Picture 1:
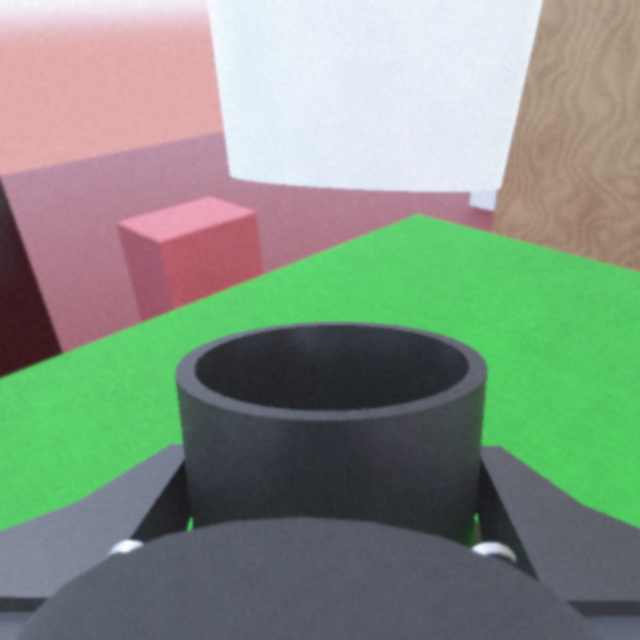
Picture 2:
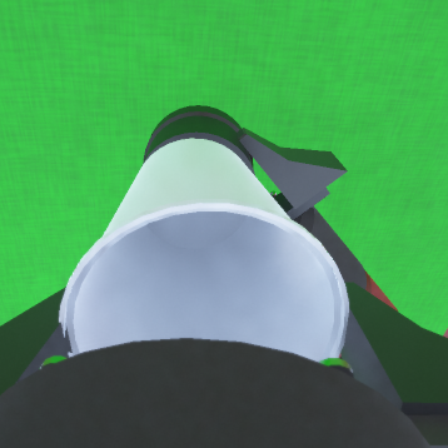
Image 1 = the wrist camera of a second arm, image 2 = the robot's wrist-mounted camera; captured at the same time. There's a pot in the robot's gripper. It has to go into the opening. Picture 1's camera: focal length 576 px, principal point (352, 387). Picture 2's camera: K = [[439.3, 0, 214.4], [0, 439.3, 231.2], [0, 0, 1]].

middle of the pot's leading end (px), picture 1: (365, 179)
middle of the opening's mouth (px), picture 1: (332, 358)
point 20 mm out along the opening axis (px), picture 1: (330, 237)
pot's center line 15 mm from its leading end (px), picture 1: (370, 76)
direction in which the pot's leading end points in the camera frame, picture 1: [-0.04, 0.92, 0.39]
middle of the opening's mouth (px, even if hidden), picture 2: (197, 191)
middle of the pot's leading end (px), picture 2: (194, 197)
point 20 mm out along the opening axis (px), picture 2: (196, 210)
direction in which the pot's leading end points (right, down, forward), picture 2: [-0.08, -0.45, 0.89]
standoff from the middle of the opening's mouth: 28 mm
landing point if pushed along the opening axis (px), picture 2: (195, 171)
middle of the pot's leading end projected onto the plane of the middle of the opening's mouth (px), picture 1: (364, 346)

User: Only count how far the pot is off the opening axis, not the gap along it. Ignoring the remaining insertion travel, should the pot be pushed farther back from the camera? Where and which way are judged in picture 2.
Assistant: Yes.

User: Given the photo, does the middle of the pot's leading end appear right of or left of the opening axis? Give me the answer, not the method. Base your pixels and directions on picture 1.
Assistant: right
